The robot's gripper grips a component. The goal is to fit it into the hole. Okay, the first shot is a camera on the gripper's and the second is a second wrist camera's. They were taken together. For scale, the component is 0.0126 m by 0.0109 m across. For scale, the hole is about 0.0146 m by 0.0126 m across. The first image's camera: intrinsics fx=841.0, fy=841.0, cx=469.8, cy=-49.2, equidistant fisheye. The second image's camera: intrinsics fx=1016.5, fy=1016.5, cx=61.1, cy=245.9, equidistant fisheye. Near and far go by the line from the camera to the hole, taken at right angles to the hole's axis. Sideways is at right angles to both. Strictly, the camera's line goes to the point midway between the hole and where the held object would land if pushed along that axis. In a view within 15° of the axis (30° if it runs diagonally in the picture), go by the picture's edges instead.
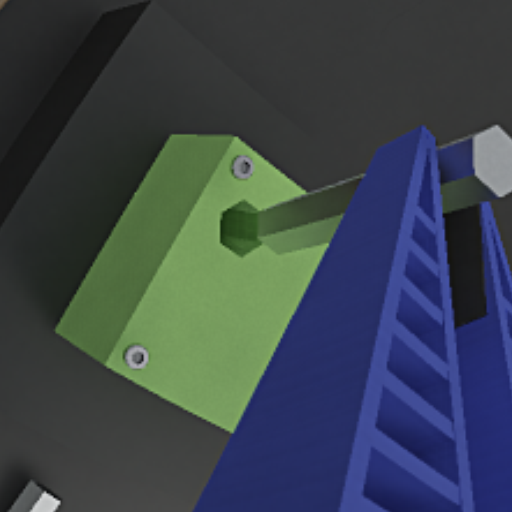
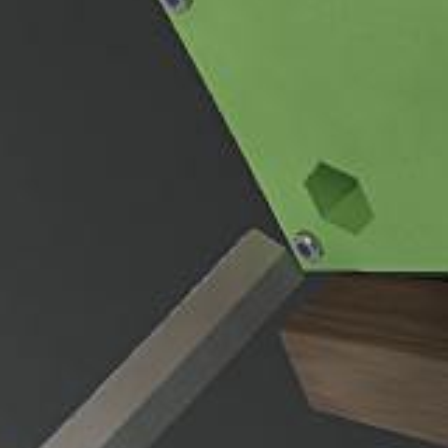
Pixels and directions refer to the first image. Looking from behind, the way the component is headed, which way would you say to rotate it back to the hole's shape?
Counterclockwise.
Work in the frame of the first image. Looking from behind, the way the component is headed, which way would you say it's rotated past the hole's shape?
Clockwise.
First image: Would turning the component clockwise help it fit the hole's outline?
No.
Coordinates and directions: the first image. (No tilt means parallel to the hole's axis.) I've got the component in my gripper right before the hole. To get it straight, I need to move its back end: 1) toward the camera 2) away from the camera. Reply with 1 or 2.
2
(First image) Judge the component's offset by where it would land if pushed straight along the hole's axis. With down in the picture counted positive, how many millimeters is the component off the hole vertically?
-1.6 mm
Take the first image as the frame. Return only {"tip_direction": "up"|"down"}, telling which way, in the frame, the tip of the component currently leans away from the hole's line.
{"tip_direction": "down"}
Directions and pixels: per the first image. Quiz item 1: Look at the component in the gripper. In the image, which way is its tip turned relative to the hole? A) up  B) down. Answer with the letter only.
B
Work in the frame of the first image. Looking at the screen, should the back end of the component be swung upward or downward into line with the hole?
downward
